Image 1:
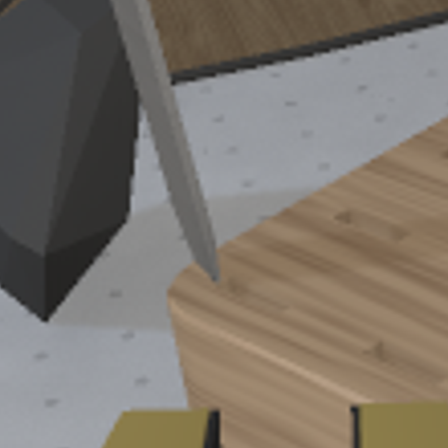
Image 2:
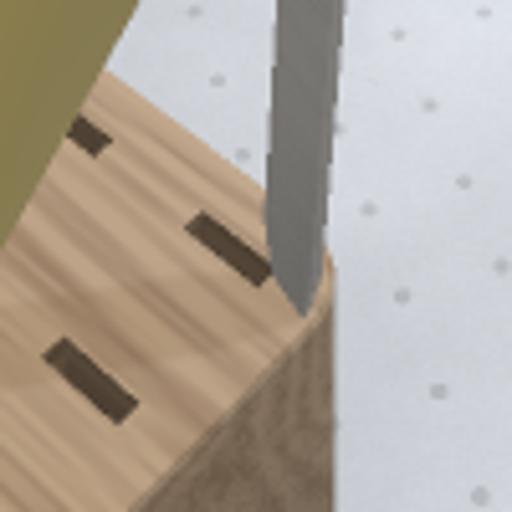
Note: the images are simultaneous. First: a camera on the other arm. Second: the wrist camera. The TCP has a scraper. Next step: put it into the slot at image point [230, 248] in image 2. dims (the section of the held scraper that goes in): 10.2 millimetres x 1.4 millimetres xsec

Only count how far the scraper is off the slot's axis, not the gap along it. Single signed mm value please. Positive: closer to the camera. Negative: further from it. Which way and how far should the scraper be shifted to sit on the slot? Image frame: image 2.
-6.7
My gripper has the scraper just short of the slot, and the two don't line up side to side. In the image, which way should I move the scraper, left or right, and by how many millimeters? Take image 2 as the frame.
Left, 6.3 mm
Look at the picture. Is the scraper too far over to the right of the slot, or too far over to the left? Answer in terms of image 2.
right
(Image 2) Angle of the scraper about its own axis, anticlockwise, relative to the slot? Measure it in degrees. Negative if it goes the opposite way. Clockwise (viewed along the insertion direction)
-17
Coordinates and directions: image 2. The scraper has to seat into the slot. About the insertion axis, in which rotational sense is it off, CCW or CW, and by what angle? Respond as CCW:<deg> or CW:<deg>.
CW:17
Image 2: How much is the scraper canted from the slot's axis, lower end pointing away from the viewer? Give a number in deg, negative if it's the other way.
-5
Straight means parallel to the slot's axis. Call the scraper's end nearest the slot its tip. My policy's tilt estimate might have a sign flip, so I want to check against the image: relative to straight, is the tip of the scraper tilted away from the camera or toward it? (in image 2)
The tip is tilted toward the camera.
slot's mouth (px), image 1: (255, 294)
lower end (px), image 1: (207, 271)
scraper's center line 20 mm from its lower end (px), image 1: (169, 139)
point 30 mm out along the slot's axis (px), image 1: (217, 76)
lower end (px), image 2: (288, 294)
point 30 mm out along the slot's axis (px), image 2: (219, 74)
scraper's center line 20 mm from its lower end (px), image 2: (297, 168)
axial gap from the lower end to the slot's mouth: 0.0003 m
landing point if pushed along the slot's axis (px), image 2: (288, 296)
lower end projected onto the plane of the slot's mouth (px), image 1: (208, 273)
